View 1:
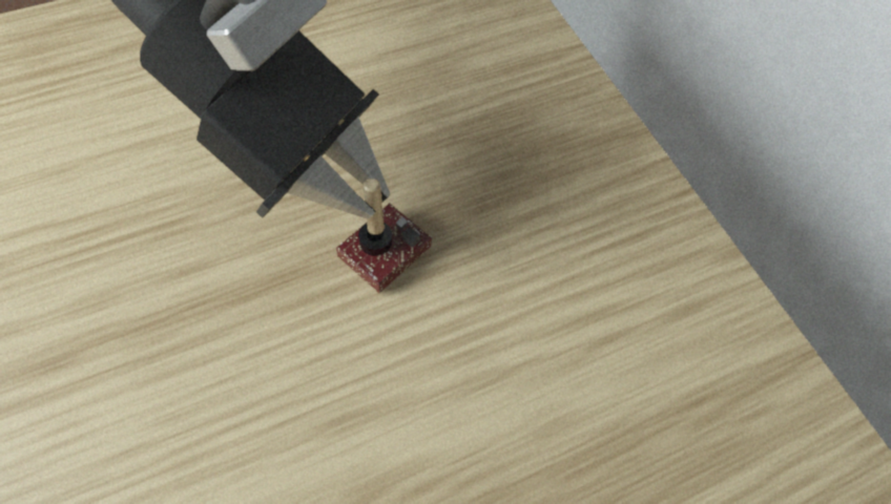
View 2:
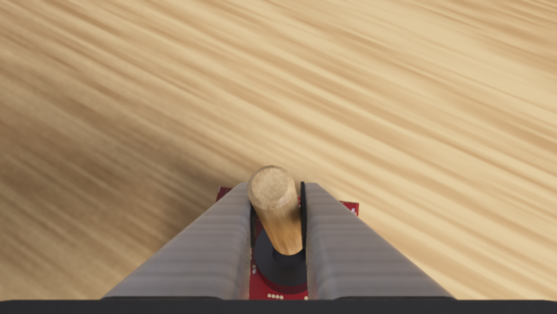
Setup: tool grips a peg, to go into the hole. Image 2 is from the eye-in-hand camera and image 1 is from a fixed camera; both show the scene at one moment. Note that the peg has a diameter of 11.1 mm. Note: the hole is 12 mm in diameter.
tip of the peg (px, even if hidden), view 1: (376, 229)
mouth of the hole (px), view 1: (375, 234)
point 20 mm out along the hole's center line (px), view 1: (374, 219)
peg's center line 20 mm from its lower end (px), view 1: (374, 210)
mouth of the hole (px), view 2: (289, 250)
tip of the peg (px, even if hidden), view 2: (289, 238)
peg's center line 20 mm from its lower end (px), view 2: (282, 219)
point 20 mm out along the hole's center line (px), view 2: (289, 227)
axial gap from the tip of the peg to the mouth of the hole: 8.3 mm
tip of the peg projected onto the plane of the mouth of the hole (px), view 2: (289, 247)
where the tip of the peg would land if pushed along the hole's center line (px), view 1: (376, 235)
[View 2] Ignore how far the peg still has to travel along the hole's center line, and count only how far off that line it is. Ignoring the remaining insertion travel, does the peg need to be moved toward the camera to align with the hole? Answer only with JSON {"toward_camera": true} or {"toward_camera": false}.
{"toward_camera": true}
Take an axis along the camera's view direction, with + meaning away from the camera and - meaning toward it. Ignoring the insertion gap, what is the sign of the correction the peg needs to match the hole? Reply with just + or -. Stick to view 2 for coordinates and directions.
-
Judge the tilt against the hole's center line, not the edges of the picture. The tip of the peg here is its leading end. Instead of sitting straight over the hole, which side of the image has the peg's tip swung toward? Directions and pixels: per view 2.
Right
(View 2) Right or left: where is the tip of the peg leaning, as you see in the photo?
right
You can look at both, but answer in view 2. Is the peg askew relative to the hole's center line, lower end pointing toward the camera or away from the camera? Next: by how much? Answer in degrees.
6° away
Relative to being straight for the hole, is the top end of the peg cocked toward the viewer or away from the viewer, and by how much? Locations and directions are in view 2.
Toward the viewer, 6°
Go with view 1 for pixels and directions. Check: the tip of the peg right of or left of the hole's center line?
right
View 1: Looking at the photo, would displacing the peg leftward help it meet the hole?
Yes
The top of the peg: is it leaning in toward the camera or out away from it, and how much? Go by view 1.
Out away from the camera, 8 degrees
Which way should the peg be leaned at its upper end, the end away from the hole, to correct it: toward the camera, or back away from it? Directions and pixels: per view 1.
Toward the camera
